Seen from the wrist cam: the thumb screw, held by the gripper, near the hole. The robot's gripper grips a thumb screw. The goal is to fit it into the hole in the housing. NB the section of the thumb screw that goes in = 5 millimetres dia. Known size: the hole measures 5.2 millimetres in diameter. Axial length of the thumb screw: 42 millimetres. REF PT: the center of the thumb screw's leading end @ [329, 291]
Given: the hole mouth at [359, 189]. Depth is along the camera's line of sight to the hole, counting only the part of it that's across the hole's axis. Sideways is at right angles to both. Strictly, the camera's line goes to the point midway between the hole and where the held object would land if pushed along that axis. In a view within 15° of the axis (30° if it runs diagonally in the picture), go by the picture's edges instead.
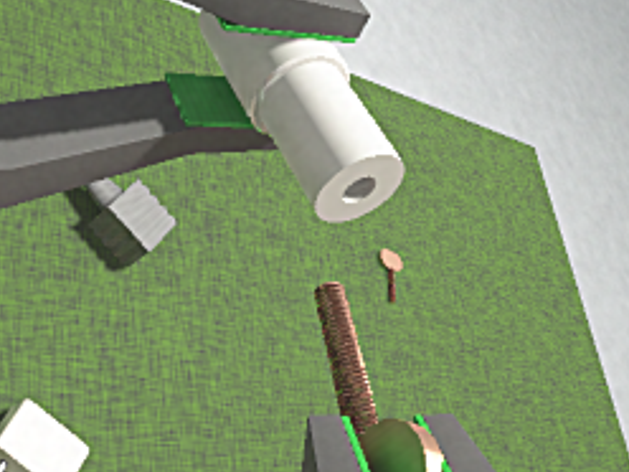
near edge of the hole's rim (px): [355, 181]
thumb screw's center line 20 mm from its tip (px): [353, 395]
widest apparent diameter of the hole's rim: 37 px
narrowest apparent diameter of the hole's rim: 19 px
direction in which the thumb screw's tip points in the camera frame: [-0.02, -0.73, 0.68]
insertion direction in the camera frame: [-0.31, -0.78, 0.54]
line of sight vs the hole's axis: 58.5 degrees
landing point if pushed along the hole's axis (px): [316, 268]
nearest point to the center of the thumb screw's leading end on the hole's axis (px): [375, 213]
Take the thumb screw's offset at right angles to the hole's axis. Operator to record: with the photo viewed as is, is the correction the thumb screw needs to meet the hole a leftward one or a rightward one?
Rightward
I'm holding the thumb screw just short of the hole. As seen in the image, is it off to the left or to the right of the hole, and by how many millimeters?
To the left, 12 mm
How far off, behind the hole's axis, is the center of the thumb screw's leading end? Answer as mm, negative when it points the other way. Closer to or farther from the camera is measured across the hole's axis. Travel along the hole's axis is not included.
14
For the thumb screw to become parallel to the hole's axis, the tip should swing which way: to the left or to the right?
left
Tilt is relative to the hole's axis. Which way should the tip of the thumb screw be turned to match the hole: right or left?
Left
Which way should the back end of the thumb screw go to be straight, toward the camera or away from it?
Away from the camera, by 15.7°.
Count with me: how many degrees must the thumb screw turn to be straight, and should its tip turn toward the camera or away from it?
15.7 degrees, toward the camera.
